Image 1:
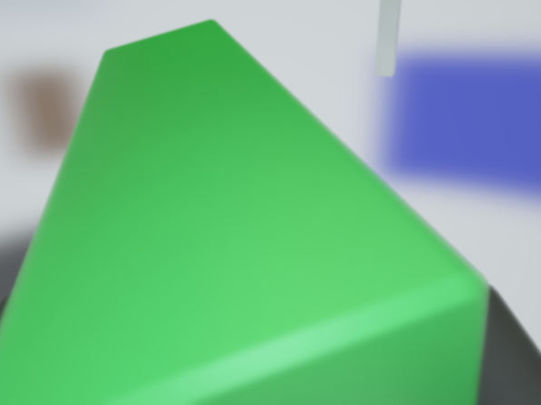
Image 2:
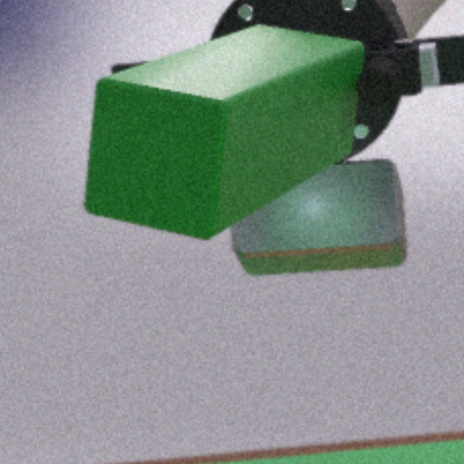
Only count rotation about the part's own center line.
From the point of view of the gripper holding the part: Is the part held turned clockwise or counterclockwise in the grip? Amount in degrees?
counterclockwise, 13 degrees
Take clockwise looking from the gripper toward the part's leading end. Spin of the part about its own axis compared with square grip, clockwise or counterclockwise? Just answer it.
counterclockwise
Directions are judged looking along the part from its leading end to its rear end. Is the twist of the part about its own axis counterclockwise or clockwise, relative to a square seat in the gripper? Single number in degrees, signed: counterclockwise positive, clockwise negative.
-13
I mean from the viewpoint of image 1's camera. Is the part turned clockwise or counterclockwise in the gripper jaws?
counterclockwise
